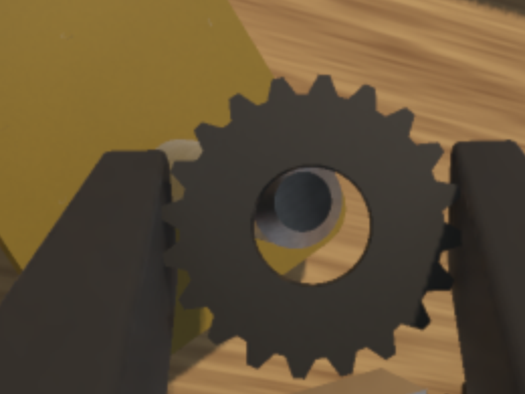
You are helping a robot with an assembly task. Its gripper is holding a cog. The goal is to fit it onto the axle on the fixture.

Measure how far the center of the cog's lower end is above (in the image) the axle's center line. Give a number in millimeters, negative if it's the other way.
-2.2

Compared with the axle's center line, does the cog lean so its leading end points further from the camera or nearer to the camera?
Further

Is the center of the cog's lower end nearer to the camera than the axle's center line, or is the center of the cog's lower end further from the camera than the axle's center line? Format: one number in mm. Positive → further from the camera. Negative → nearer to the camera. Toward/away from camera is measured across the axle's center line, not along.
-0.5

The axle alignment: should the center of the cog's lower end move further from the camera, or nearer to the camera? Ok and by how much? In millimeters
Further, 0.5 mm
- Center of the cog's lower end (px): (311, 225)
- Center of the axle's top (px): (303, 201)
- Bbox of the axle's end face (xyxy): [274, 171, 331, 232]
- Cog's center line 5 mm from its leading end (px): (311, 225)
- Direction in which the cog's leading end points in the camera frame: [0.02, 0.08, 1.00]
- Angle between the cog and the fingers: 34 degrees
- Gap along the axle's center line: 5.4 mm
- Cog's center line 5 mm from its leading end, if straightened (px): (328, 229)
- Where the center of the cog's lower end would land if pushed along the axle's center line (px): (294, 221)
